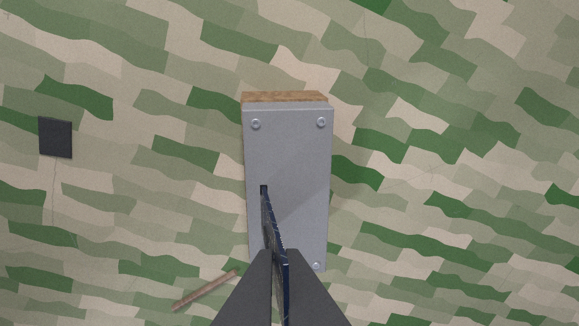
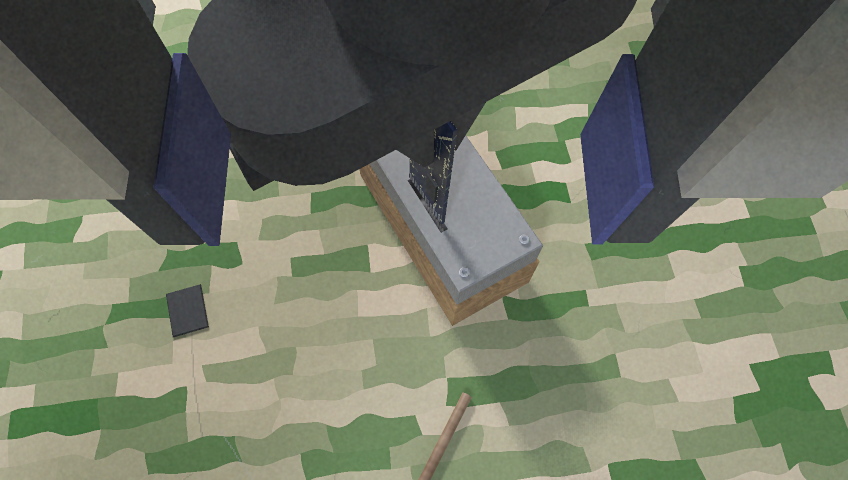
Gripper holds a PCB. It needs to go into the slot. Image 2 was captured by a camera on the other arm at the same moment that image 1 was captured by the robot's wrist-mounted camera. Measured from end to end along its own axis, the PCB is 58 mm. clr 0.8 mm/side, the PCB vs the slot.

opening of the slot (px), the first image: x=264, y=211
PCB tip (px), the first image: x=264, y=212
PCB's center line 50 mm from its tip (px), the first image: x=281, y=284
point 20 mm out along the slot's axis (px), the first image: x=266, y=236
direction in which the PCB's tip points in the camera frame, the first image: [-0.18, -0.29, 0.94]
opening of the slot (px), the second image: x=427, y=204
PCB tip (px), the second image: x=426, y=199
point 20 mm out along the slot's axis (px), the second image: x=428, y=180
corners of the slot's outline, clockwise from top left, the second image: x=407, y=180, x=414, y=176, x=448, y=229, x=440, y=232
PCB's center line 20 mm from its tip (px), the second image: x=428, y=171
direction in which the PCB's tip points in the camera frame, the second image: [-0.04, 0.47, 0.88]
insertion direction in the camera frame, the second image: [-0.01, 0.38, 0.92]
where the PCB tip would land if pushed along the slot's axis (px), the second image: x=426, y=202
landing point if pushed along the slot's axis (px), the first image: x=264, y=209

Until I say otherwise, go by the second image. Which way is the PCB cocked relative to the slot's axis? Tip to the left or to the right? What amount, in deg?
left, 1.6°

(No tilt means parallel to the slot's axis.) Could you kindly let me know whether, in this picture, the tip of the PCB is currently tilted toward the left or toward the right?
The tip is tilted toward the left.

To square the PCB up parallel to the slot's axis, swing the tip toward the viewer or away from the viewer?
away

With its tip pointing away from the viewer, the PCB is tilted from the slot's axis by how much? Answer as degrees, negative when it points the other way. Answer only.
-5.5

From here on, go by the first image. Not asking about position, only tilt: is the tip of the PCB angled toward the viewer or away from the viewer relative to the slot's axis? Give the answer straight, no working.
away
